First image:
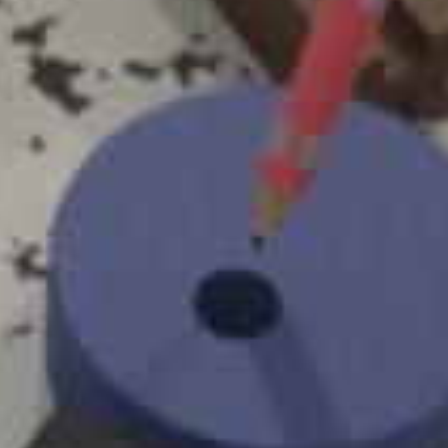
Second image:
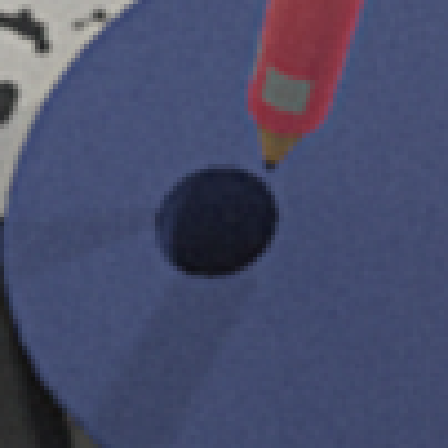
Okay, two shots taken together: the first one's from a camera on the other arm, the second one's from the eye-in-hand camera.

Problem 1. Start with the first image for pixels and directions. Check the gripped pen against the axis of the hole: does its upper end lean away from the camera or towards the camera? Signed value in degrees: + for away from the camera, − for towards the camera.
15

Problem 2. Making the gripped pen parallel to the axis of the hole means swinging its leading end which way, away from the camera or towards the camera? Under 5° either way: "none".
away

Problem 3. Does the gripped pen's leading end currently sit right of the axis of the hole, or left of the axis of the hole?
right

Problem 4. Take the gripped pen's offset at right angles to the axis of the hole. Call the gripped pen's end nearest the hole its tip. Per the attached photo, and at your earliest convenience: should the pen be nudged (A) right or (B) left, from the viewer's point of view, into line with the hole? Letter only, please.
B

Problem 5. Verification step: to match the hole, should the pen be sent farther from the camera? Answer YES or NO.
NO
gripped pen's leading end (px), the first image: [255, 248]
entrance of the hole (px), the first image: [237, 304]
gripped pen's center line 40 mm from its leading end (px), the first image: [340, 37]
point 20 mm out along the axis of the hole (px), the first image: [251, 225]
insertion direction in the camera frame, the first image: [0.08, 0.56, 0.82]
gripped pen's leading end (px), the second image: [269, 168]
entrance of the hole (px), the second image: [216, 221]
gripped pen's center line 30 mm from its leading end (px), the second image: [311, 18]
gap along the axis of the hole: 4.9 mm
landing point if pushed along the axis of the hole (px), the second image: [276, 187]
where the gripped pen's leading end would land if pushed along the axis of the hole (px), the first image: [251, 267]
